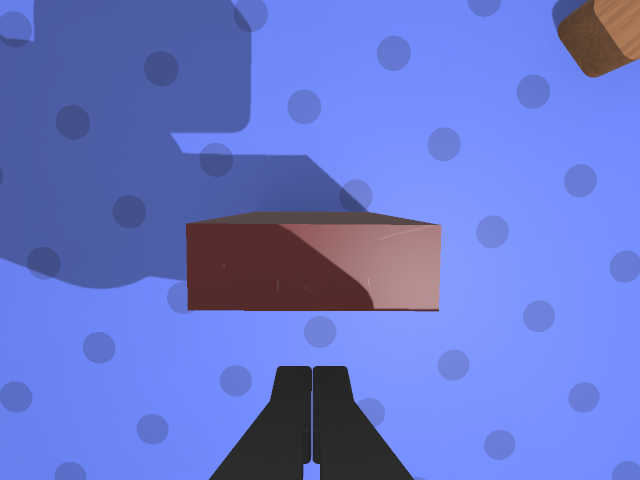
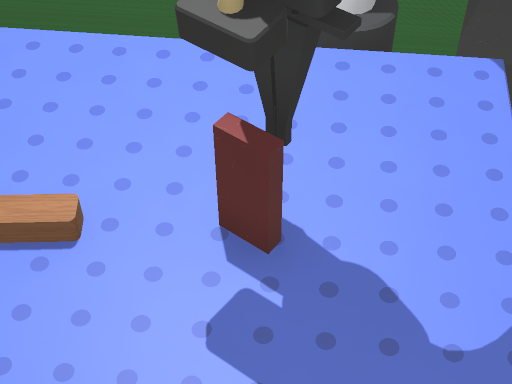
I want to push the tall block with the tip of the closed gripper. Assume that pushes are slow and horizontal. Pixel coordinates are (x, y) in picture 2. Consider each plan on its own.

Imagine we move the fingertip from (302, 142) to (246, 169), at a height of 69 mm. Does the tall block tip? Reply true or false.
true

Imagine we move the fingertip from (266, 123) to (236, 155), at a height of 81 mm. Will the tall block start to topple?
Yes
